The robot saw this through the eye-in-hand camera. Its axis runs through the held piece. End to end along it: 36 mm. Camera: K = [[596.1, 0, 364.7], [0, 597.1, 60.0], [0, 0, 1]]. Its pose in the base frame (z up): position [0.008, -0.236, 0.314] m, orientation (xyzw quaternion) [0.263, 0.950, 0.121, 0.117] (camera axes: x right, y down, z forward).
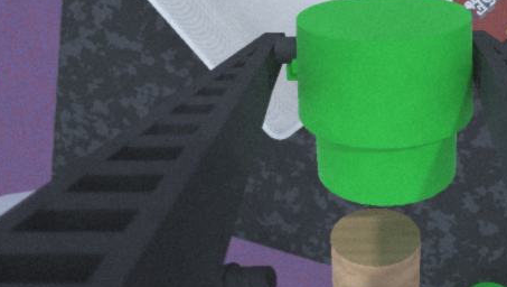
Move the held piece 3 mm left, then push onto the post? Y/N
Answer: No. Tilt the held piece's tail end 2.5° toward the camera, pivoting on its leading end. Then make that move, and guide it straight on.
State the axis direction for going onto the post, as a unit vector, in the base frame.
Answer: [0.53, 0.84, -0.09]
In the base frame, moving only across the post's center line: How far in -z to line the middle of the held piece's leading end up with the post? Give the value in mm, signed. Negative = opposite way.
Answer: -1
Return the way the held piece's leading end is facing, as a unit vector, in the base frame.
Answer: [0.51, 0.86, -0.05]
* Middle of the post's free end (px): [375, 235]
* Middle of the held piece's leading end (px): [386, 167]
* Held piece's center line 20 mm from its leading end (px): [384, 86]
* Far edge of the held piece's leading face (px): [385, 136]
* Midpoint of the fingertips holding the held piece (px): [374, 42]
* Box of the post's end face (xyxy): [330, 208, 420, 266]
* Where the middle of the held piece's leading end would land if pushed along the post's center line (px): [386, 235]
